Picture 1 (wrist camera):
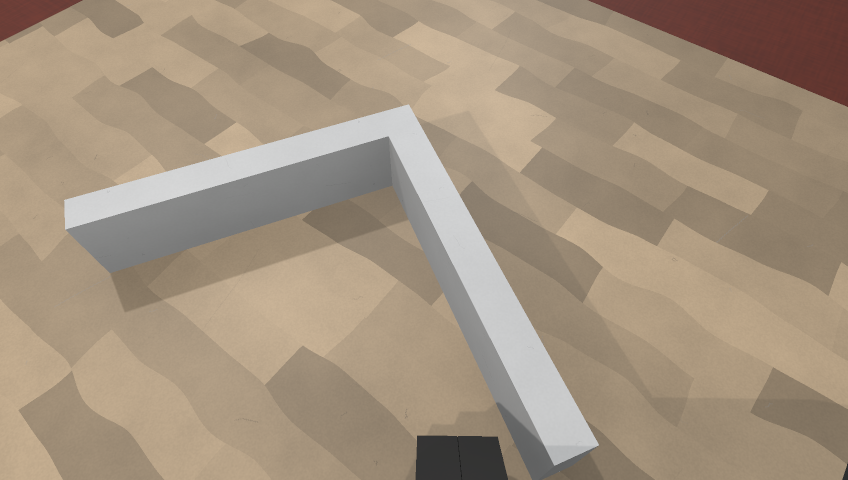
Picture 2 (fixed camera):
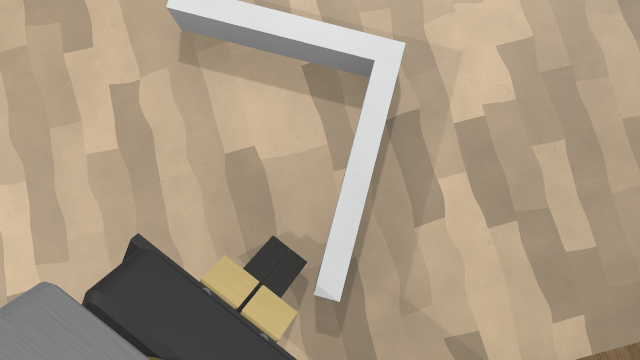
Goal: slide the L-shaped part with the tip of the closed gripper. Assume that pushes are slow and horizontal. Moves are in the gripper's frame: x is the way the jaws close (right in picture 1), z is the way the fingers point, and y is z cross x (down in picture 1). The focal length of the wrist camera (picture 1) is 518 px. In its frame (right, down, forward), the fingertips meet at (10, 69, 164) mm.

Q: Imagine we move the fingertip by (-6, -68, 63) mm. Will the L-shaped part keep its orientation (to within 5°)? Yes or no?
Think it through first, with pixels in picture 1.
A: The push goes from (456, 457) to (437, 218).
In picture 1, it goes mostly up.
The center of mass is at (359, 232). Projected to the push's height, it's at (360, 240).
The push's line passes right of the center of mass.
Pushing up, right of the center of mass, turns it counterclockwise.
Answer: No

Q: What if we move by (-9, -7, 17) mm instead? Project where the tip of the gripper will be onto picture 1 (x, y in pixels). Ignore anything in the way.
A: (429, 409)
